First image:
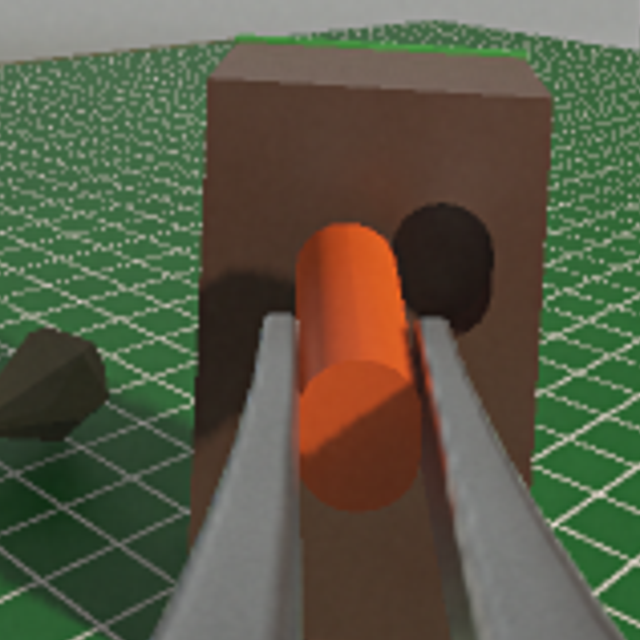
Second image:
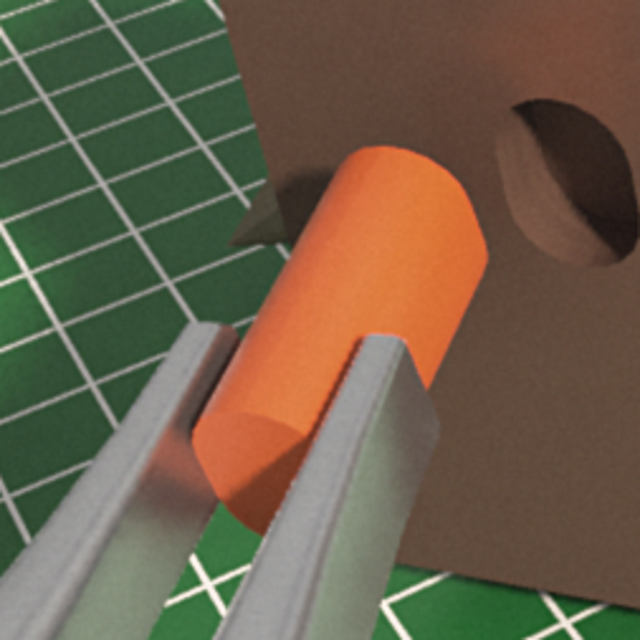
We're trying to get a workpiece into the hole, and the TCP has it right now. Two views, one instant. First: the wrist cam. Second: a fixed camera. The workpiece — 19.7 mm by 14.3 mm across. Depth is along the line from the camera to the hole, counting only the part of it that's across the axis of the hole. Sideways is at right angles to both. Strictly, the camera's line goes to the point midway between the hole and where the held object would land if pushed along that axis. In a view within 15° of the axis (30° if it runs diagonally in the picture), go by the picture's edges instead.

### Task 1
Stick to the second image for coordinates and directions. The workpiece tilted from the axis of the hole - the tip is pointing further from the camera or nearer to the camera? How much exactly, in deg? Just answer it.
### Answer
3° nearer
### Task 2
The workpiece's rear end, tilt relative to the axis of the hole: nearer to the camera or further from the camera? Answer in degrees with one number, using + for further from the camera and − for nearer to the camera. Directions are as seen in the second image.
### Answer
3
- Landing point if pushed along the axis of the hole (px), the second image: [447, 177]
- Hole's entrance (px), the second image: [567, 185]
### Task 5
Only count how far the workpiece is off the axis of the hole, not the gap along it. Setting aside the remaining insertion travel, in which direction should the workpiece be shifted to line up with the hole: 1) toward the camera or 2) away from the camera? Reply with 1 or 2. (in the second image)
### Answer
1
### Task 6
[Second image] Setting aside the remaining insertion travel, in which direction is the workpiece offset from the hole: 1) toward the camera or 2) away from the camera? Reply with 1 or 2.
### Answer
2
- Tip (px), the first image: [345, 287]
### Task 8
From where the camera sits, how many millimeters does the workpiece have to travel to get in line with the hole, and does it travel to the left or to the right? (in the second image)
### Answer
10.0 mm, to the right
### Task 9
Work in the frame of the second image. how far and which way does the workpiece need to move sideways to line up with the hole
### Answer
10.0 mm right
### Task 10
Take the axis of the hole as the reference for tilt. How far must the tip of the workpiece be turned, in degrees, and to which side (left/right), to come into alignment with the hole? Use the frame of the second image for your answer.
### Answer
9 degrees, right
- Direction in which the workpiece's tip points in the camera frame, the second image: [0.26, -0.70, 0.66]
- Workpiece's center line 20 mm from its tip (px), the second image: [337, 365]
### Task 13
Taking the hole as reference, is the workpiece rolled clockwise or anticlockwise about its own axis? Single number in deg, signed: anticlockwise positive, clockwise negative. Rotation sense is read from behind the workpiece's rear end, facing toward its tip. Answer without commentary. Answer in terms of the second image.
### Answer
1
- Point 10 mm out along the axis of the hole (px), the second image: [524, 242]
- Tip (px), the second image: [412, 219]
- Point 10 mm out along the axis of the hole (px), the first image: [444, 294]
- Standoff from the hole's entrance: 7.6 mm
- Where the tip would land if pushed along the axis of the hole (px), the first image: [346, 269]
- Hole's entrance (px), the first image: [441, 271]
